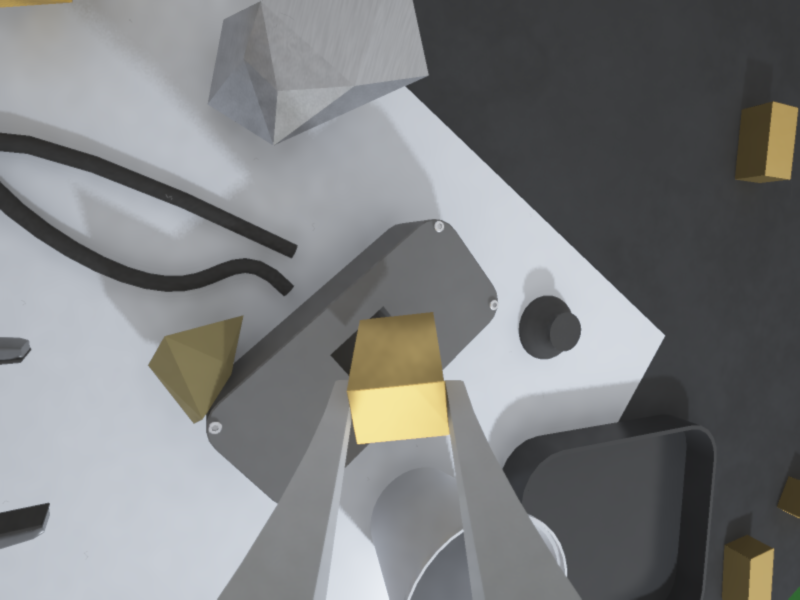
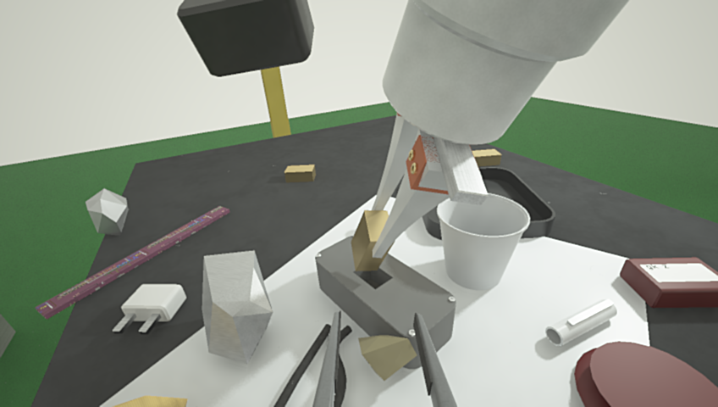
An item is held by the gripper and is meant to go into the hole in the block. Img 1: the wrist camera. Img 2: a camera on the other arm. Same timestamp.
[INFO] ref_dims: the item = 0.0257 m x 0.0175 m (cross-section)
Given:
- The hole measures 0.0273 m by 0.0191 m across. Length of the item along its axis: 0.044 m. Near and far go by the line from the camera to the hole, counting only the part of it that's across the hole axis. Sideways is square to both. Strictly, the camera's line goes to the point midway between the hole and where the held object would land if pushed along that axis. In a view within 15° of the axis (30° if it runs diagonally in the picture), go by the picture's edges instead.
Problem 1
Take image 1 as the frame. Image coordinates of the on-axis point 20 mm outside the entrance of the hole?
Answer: (391, 359)
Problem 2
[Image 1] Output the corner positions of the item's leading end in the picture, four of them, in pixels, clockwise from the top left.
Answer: (359, 319), (433, 311), (437, 355), (367, 363)
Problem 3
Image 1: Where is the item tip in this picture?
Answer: (399, 337)
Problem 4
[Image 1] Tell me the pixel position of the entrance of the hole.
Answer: (372, 348)
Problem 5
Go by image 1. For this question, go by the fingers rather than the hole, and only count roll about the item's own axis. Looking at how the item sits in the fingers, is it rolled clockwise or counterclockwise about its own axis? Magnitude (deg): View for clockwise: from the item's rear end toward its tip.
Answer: 7.0° counterclockwise
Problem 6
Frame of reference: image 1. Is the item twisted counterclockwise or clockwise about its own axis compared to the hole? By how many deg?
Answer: 28.9° clockwise
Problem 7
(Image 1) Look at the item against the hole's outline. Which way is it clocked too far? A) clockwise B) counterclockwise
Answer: A
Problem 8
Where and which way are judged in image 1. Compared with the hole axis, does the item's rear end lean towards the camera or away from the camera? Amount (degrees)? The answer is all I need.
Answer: 11.0° towards
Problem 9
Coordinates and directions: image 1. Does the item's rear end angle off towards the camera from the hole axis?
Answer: Yes
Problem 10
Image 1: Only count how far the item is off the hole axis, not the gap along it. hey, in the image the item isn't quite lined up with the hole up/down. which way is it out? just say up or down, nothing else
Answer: up
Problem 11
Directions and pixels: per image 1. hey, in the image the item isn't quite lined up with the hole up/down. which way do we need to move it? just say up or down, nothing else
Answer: down
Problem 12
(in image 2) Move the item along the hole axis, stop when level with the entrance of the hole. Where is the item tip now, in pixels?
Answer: (364, 271)
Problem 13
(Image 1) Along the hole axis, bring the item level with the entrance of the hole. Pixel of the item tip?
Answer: (384, 330)
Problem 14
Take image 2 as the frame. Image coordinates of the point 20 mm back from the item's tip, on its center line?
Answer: (370, 242)
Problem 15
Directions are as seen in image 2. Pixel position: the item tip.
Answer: (363, 256)
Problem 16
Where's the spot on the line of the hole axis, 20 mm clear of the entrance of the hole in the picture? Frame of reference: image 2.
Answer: (371, 254)
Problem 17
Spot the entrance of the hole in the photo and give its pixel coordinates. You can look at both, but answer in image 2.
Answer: (372, 274)
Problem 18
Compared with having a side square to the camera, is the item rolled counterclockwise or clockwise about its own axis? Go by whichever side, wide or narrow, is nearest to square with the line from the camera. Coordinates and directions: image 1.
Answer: Counterclockwise
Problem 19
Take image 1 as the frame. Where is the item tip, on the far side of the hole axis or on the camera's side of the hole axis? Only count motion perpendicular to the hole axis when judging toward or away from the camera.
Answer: Far side
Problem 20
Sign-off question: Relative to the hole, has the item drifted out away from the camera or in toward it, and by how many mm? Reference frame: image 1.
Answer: Out away from the camera, 0.9 mm
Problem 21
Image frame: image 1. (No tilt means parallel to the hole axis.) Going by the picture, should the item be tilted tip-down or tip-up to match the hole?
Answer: tip-down
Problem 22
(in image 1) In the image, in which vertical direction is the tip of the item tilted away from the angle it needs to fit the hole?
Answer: Up
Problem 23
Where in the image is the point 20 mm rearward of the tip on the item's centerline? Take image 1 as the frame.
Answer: (399, 367)
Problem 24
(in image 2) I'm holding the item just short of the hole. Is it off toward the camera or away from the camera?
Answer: It's off away from the camera.
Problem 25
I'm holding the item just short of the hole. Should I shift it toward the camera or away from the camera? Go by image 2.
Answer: I should shift it toward the camera.
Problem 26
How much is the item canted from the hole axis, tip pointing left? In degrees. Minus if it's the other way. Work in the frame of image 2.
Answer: 16.7
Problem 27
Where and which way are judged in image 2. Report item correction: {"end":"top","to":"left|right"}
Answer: {"end":"top","to":"left"}
